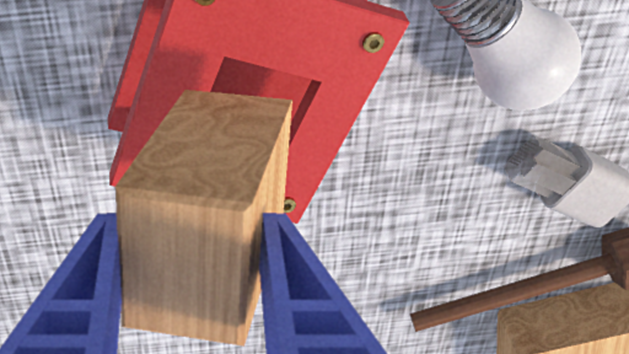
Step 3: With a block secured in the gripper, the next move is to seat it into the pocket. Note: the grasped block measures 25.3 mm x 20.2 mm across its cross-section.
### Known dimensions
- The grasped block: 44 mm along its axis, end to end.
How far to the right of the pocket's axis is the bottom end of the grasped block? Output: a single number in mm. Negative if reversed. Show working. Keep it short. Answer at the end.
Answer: Tip at (236, 155), pocket at (249, 122)
Gap along the axis ≈ 15.3 mm
Pushed straight in, it lands at (226, 111)
Its miss has a component of 19.8 px left
Scale that way ≈ 4.78 px/mm
Offset = 19.8 / 4.78 = 4.1 mm
Answer: -4.1
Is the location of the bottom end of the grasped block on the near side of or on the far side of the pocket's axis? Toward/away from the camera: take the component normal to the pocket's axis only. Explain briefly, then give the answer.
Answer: Tip at (236, 155), pocket at (249, 122)
Gap along the axis ≈ 15.3 mm
Pushed straight in, it lands at (226, 111)
Its miss has a component of 17.1 px to the near side
Scale that way ≈ 3.95 px/mm
Offset = 17.1 / 3.95 = 4.3 mm
Answer: Near side
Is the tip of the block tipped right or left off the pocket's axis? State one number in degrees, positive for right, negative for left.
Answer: 15
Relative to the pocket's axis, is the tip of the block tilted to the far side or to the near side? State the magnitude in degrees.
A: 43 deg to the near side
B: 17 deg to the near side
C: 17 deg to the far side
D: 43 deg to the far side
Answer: C
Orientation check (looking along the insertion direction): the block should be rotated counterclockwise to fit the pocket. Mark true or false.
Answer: False
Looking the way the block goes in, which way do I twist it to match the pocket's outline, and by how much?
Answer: Clockwise, 19°
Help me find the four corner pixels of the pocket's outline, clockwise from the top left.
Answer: (224, 56), (322, 81), (272, 180), (182, 161)
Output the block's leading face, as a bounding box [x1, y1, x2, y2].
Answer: [190, 93, 287, 213]
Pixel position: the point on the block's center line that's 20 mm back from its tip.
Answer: (214, 201)
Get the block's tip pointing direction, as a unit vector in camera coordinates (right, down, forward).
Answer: [0.24, -0.52, 0.82]
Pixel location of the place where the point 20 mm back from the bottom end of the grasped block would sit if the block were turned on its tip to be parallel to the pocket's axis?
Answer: (250, 222)
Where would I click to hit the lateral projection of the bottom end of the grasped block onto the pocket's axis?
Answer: (260, 167)
